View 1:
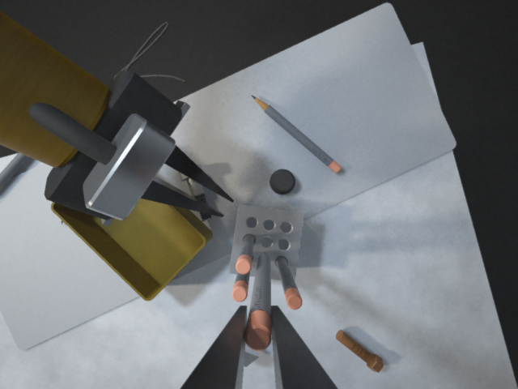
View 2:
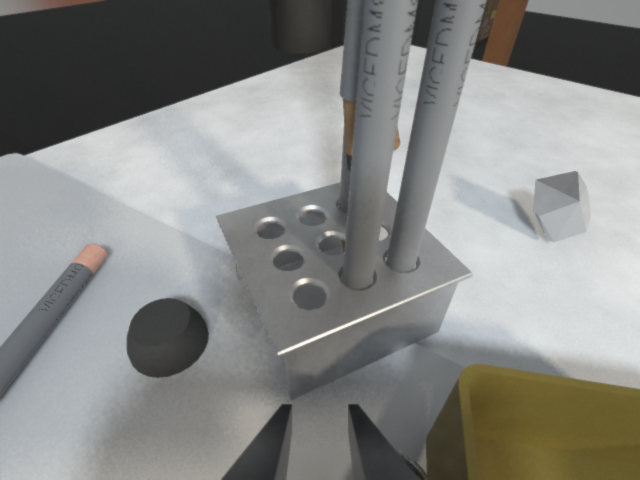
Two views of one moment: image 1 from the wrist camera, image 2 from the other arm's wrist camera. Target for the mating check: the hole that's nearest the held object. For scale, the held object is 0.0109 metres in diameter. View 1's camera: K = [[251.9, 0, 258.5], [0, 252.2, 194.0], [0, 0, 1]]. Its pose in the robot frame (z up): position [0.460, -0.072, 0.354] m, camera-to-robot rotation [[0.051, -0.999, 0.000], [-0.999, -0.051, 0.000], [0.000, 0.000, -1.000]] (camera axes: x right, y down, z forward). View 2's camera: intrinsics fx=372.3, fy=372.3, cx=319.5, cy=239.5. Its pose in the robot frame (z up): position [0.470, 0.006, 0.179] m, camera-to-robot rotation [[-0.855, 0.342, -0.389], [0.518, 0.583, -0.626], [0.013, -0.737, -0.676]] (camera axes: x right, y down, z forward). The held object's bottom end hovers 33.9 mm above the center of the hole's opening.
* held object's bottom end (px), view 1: (264, 252)
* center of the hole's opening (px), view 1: (266, 242)
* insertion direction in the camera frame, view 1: [0.00, 0.00, 1.00]
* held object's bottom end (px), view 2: (349, 169)
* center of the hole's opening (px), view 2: (333, 242)
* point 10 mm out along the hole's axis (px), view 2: (334, 223)
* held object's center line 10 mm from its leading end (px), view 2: (352, 142)
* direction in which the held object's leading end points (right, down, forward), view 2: [-0.05, 0.72, 0.69]
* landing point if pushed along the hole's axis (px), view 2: (343, 243)
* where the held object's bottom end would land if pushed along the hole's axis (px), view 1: (264, 245)
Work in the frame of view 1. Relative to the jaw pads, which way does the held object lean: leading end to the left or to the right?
right
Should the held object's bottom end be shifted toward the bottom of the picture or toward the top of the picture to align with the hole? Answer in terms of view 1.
up
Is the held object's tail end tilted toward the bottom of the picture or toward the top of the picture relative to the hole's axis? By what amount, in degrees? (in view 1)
1° down
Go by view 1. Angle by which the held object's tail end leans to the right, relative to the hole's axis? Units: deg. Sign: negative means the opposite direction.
-2
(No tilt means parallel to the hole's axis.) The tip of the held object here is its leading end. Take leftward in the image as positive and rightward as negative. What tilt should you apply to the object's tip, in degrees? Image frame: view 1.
2°
